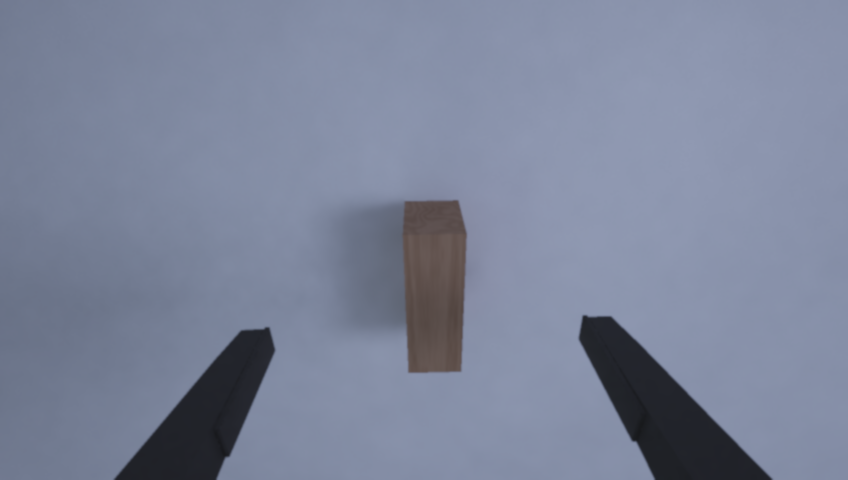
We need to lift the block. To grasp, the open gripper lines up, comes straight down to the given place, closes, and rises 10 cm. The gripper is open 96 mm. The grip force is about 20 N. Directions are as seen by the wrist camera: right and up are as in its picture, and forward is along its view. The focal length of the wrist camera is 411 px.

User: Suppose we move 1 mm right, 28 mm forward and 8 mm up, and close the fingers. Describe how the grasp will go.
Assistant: It's held firmly, and lifts cleanly.

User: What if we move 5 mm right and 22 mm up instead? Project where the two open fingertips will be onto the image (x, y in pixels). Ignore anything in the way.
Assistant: (288, 268) and (595, 257)

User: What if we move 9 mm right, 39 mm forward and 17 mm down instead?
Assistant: (330, 356) and (565, 348)
